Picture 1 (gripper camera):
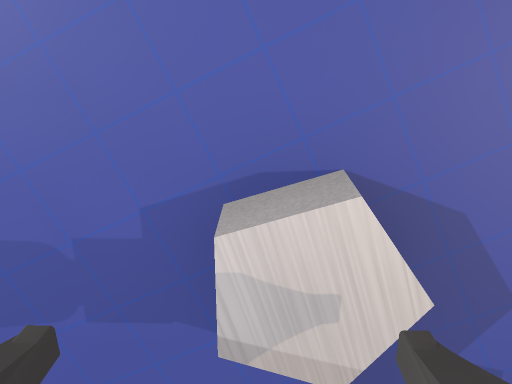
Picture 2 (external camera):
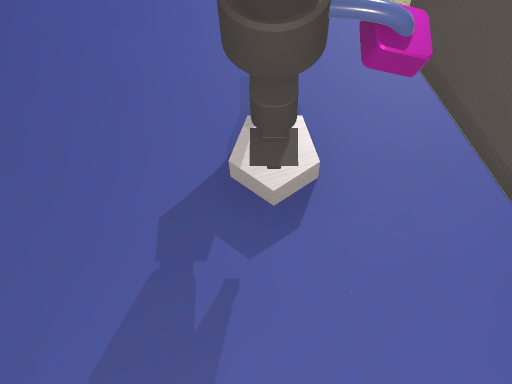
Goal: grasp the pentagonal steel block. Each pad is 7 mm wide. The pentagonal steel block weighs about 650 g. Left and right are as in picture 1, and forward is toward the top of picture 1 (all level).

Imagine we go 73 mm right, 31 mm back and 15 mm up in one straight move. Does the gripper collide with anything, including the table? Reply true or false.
false
